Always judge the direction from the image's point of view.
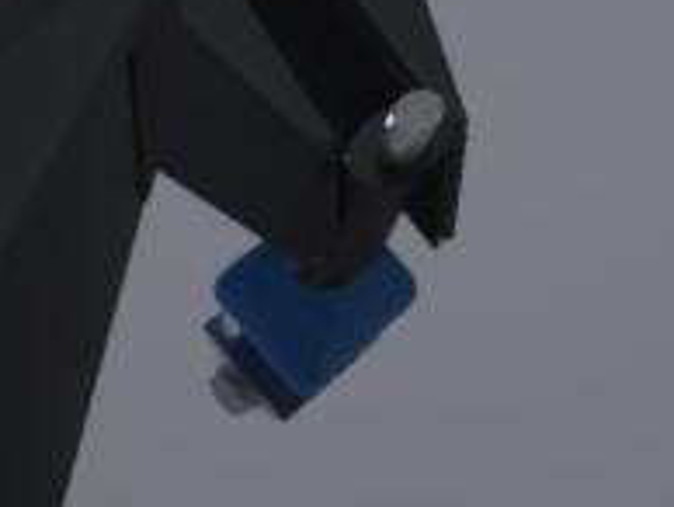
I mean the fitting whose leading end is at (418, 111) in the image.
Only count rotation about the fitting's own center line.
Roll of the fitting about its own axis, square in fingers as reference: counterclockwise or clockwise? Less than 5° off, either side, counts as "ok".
counterclockwise
